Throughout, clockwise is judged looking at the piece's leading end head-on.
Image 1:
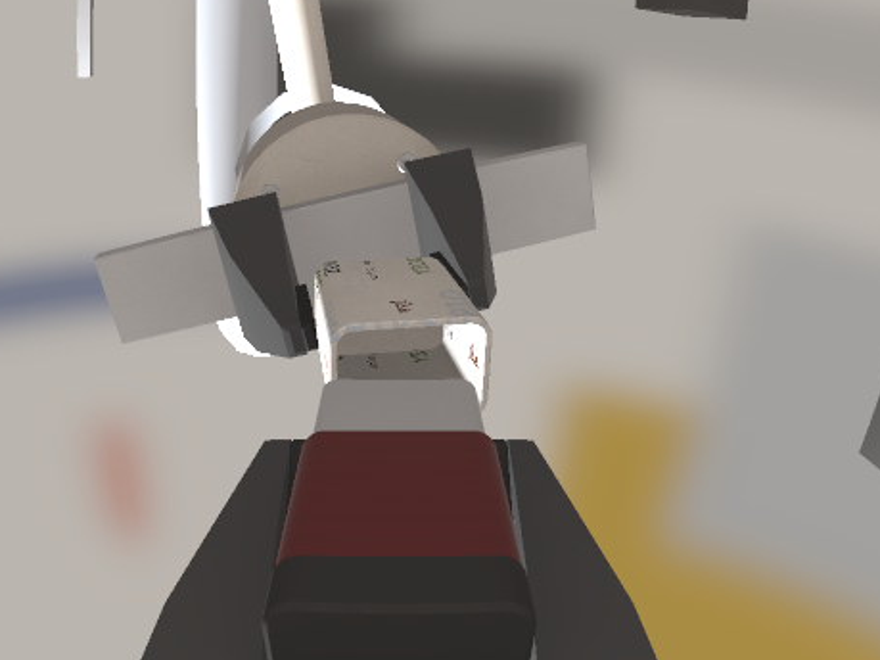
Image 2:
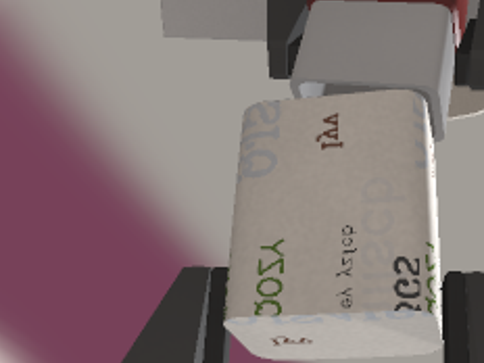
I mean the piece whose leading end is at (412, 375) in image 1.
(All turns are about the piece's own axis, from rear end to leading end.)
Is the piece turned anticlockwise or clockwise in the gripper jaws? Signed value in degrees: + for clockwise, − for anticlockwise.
11
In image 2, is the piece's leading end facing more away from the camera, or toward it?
Away
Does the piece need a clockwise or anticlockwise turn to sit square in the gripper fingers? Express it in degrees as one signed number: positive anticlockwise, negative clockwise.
11
